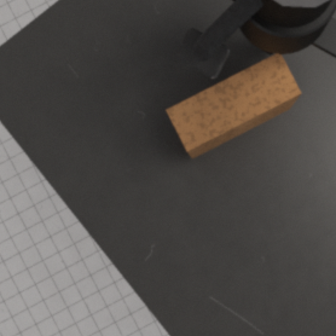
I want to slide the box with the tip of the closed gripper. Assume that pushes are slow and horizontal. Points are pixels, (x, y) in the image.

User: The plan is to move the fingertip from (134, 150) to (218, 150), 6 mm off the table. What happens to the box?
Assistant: It slides, and turns counterclockwise by about 35° (seen from above).

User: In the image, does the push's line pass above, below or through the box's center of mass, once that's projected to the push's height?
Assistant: Below it

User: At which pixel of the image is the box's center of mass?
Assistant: (232, 109)

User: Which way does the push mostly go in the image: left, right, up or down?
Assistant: right
